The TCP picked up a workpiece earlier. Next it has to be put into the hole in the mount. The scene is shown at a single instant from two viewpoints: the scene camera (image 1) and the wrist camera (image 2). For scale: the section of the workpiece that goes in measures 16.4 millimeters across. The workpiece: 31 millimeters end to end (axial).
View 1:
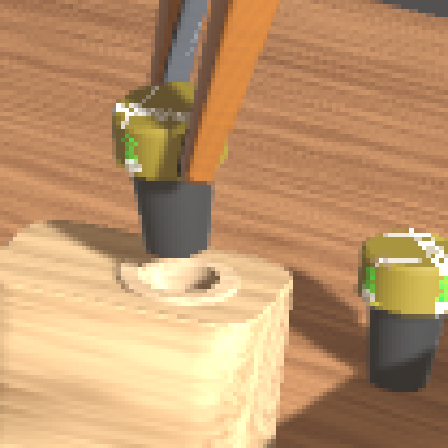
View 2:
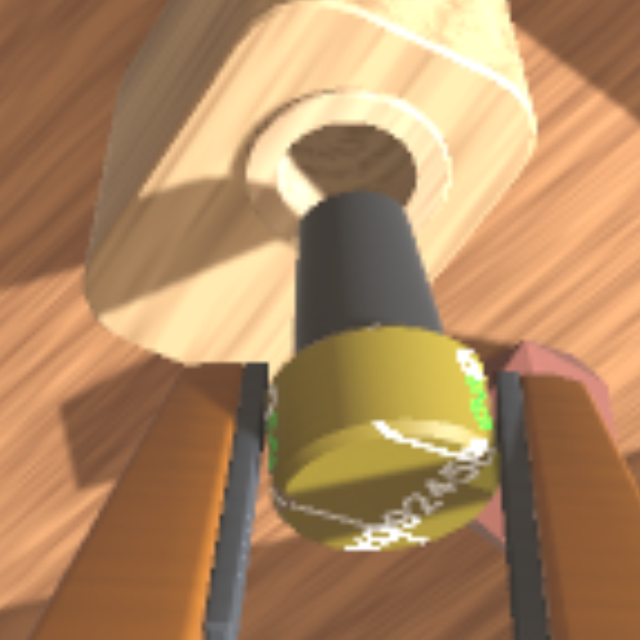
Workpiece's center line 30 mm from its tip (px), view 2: (387, 481)
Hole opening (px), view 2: (347, 178)
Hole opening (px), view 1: (178, 275)
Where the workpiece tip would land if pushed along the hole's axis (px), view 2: (351, 184)
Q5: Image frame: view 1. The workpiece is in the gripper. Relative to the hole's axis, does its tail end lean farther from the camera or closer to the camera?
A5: Closer
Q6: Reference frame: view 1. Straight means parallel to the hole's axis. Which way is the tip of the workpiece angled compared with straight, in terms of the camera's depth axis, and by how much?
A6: Away from the camera, 6°
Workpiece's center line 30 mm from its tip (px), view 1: (169, 111)
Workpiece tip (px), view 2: (353, 227)
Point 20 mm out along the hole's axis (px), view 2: (353, 306)
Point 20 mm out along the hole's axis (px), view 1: (187, 184)
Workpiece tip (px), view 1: (177, 243)
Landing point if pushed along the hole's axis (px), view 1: (173, 276)
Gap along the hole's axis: 7.2 mm
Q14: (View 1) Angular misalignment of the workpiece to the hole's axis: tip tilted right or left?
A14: Right
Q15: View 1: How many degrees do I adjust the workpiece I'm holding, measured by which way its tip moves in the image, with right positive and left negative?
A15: -8°
